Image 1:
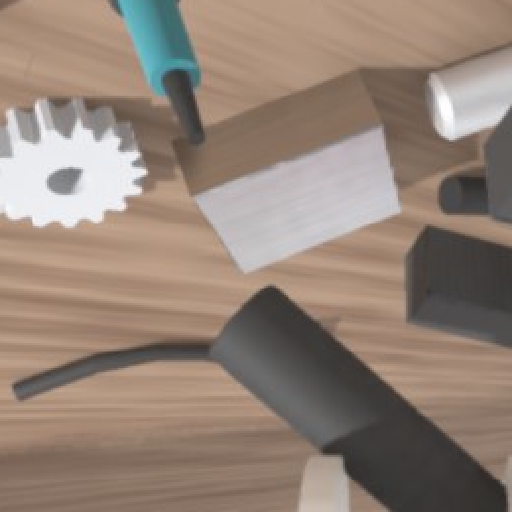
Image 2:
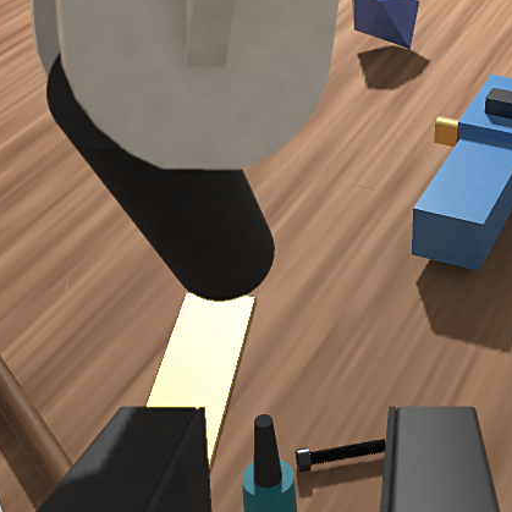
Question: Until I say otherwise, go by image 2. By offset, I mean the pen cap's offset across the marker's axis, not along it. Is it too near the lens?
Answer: No
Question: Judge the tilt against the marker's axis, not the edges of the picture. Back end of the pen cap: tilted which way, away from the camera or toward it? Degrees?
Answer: Toward the camera, 33°
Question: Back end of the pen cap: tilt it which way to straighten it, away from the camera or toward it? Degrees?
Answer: Away from the camera, 33°
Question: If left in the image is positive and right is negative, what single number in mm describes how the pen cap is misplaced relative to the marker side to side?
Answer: +3.0 mm
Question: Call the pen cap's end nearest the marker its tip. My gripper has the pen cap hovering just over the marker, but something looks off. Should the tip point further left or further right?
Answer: Further left.
